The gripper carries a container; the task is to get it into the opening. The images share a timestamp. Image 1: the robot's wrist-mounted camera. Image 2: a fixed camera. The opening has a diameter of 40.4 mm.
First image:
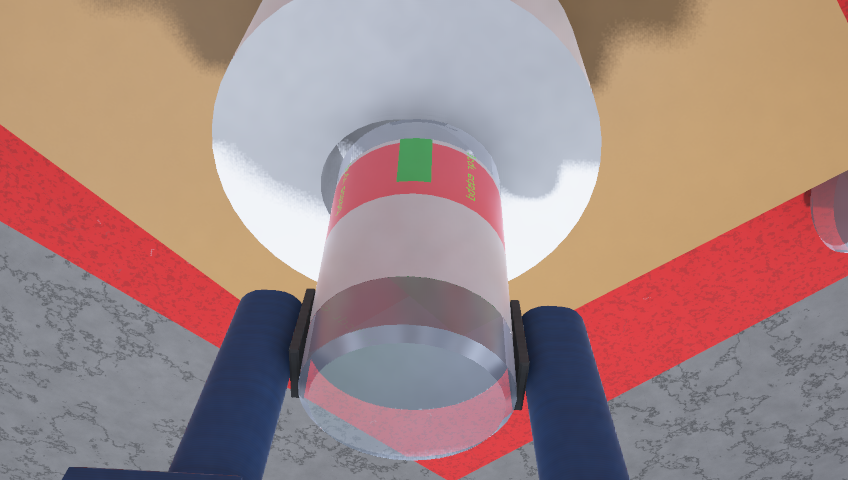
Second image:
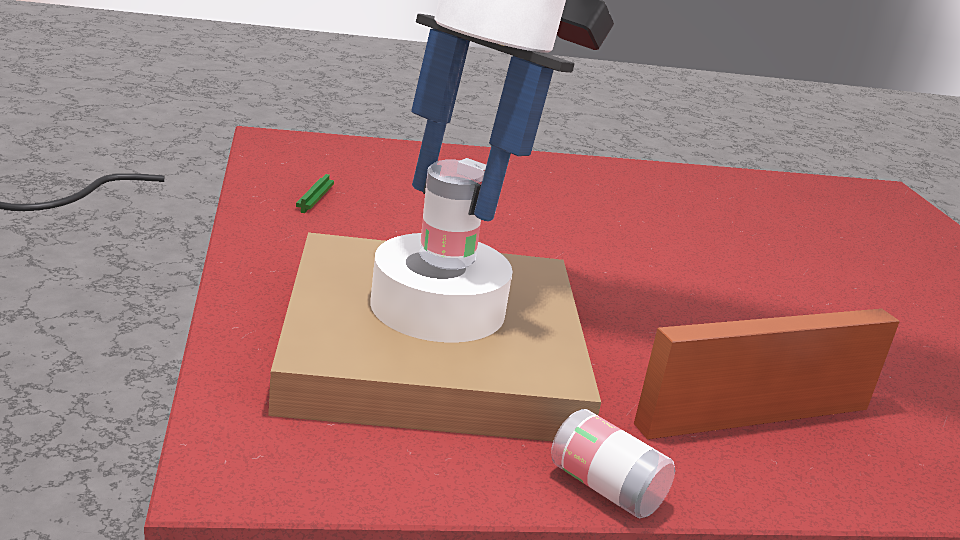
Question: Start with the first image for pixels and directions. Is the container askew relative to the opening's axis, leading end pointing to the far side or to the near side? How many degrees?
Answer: Near side, 2 degrees

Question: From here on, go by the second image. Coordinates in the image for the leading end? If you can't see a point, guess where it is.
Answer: [447, 257]

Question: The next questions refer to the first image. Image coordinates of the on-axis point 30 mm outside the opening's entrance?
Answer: [395, 274]

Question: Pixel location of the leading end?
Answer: [418, 182]

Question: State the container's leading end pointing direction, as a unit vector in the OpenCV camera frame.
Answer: [0.03, -0.67, 0.74]

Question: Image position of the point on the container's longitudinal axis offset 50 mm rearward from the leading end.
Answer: [409, 349]

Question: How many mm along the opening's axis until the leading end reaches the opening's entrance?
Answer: 5.1 mm

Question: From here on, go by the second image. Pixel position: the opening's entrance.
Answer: [435, 264]

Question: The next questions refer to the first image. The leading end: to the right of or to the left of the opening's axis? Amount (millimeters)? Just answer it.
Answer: Right, 3.7 mm

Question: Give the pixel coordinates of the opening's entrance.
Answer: [402, 191]

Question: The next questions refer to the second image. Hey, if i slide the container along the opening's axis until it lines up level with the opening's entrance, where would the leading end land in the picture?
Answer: [446, 264]

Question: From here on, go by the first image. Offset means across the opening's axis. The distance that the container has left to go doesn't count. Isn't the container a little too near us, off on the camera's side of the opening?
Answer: Yes

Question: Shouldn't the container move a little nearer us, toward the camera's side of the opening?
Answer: No

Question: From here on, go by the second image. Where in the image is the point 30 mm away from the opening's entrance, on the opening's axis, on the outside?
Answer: [441, 223]

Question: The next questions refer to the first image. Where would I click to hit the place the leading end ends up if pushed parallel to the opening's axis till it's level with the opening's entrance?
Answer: [419, 170]

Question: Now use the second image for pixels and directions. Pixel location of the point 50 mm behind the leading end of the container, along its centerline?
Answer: [455, 187]

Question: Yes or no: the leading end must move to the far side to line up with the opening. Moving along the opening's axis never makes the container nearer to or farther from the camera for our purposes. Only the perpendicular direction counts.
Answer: No

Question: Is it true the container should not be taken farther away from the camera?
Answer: Yes
